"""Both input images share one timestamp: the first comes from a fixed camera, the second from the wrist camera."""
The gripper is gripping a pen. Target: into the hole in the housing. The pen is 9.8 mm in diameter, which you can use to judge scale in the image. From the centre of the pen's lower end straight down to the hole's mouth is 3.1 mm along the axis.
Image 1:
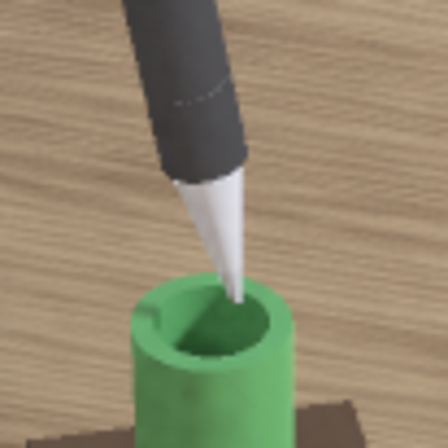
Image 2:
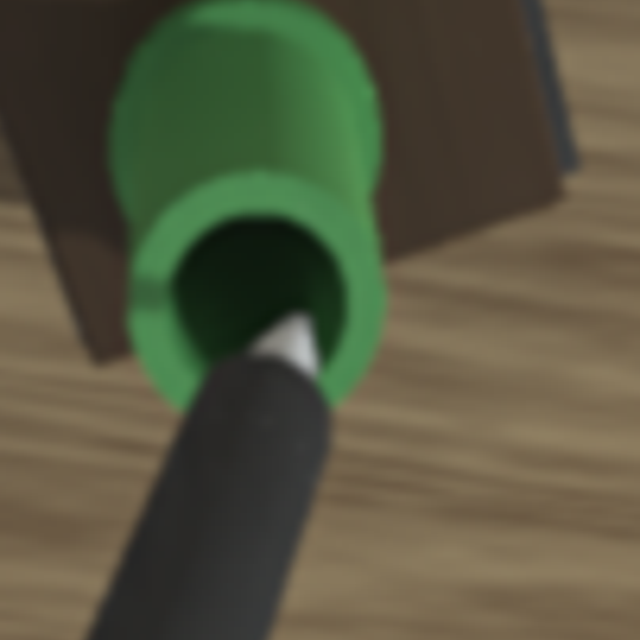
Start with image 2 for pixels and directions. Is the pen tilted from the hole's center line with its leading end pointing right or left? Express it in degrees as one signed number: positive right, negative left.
10
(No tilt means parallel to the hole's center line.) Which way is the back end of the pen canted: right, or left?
It's canted left.
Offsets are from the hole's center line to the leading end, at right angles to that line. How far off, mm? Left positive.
-2.9 mm
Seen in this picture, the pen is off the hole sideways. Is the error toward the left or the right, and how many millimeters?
Toward the right, 2.9 mm
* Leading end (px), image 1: (236, 301)
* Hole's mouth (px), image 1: (211, 321)
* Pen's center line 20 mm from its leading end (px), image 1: (203, 153)
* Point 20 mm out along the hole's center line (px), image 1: (208, 174)
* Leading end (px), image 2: (299, 322)
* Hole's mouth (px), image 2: (256, 308)
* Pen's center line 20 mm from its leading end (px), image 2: (258, 430)
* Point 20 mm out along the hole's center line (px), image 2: (264, 413)
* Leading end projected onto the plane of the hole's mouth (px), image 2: (297, 307)
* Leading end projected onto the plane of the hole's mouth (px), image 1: (237, 323)
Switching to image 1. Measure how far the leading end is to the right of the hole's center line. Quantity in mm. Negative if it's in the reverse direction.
2.9
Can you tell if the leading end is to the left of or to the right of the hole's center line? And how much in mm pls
2.9 mm right
